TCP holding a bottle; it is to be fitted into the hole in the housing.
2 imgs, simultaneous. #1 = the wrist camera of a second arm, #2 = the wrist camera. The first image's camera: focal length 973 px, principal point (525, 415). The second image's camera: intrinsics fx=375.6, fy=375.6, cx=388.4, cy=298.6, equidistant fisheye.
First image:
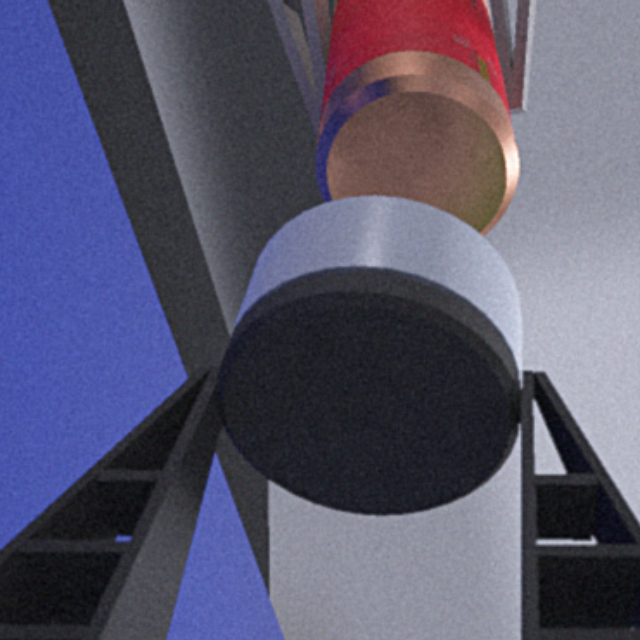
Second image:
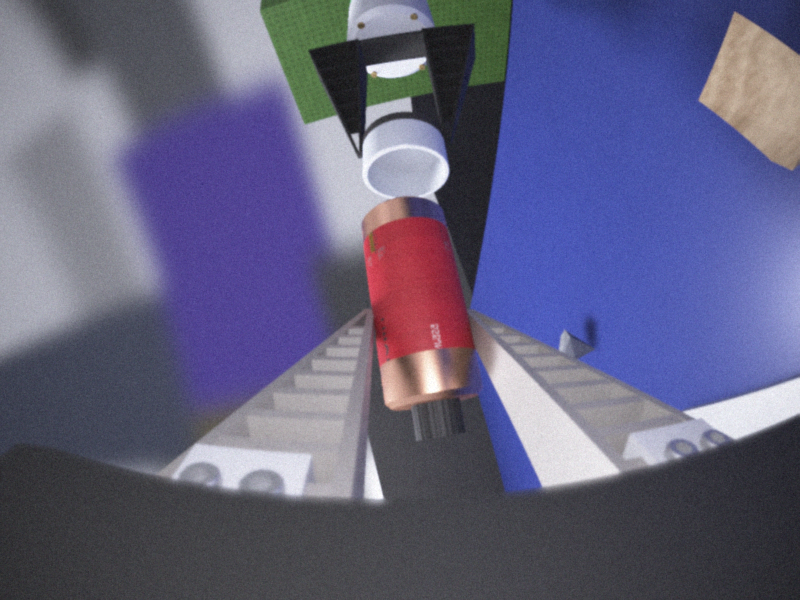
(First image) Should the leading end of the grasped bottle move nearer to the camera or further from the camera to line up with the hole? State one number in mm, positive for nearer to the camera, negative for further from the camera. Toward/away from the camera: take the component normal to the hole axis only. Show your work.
The first image: leading end at (418, 178), hole at (387, 313)
The second image: leading end at (402, 218), hole at (406, 174)
Let g be the gap along the axis, d the offset away from the first image's camera, and s the offset to the right in the first image
s ≈ 1.4 mm
In the first image it looks 23.3 mm out along the axis: 0.61 g - 0.8 d + 0.01 s = 23.3
In the second image it looks 17.7 mm out along the axis: 0.77 g + 0.62 d + 0.18 s = 17.7
Solving: g = 28.6 mm, d = -7.3 mm
Answer: -7.3

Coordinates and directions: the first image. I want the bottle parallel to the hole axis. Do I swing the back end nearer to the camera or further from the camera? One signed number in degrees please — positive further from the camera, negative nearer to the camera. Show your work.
Leading end at (418, 178)
50 mm back along its center line: (413, 59)
If it were straight, that would be at (437, 57)
The difference has a component of 6.9 px further from the camera
At about 4.72 px/mm, that's 6.9 / 4.72 = 1.5 mm
Its back end leans asin(1.5 / 50) = 2° that way, so its leading end points nearer to the camera
Answer: -2

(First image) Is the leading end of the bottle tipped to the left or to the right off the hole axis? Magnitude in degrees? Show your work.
Leading end at (418, 178)
50 mm back along its center line: (413, 59)
If it were straight, that would be at (437, 57)
The difference has a component of 22.6 px to the left
At about 4.92 px/mm, that's 22.6 / 4.92 = 4.6 mm
Its back end leans asin(4.6 / 50) = 5° that way, so its leading end points to the right
Answer: right, 5°
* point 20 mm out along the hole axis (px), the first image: (399, 241)
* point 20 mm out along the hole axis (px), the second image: (409, 209)
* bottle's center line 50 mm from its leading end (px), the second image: (423, 334)
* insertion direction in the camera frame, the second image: [-0.05, -0.93, 0.36]
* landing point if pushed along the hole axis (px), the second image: (398, 166)
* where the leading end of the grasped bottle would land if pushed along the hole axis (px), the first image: (403, 275)
